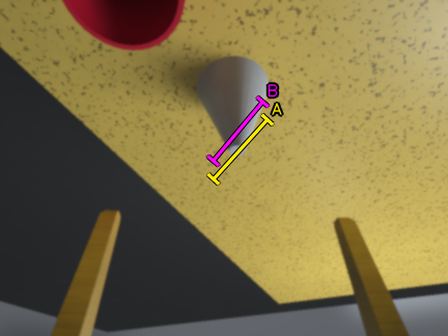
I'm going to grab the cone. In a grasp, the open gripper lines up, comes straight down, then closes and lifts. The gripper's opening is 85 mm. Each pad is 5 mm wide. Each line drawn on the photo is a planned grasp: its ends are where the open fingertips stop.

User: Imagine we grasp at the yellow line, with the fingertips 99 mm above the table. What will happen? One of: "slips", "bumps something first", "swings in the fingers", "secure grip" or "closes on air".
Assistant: closes on air
